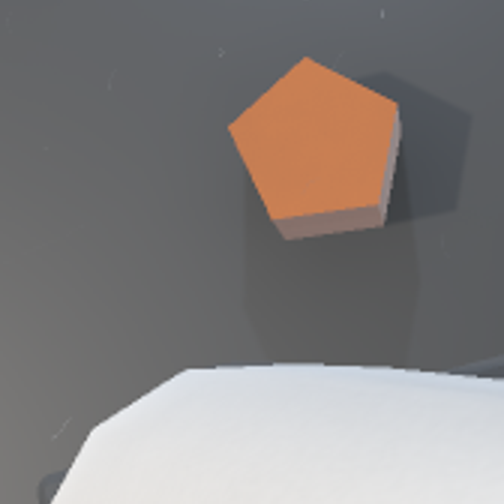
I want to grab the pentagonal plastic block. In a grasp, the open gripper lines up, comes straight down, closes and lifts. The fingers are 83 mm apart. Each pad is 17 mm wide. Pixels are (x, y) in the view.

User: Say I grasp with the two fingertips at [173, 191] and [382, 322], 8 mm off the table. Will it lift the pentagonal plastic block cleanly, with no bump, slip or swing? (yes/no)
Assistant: no
